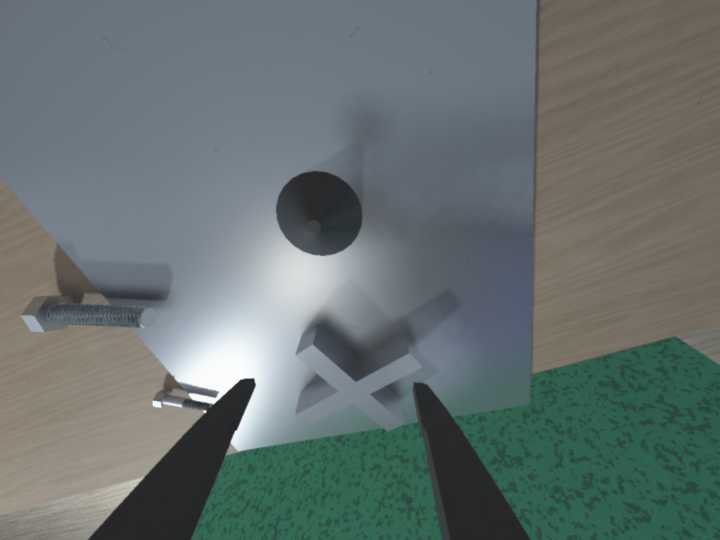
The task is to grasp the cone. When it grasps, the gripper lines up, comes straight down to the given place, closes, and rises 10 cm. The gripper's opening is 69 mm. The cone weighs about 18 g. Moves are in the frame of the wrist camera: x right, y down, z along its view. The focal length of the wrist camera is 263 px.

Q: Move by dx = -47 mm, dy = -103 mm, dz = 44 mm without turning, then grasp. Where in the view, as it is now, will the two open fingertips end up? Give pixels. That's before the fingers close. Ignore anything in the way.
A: (207, 180) and (320, 183)

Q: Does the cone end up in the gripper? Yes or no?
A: No

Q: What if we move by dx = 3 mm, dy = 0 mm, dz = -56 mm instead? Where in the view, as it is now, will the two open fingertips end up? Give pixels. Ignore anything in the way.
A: (173, 484) and (477, 493)

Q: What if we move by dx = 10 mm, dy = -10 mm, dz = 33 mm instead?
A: (296, 338) and (418, 341)

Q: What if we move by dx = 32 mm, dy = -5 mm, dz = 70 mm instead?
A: (340, 332) and (438, 335)

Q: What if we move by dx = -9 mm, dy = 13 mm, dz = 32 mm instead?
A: (262, 380) and (386, 383)

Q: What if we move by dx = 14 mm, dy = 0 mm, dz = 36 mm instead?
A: (304, 355) and (424, 358)

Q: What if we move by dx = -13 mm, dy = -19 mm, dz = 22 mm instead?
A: (247, 326) and (379, 330)

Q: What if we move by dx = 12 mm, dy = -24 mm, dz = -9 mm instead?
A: (277, 331) and (447, 336)

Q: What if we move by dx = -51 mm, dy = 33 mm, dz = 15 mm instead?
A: (165, 435) and (304, 438)
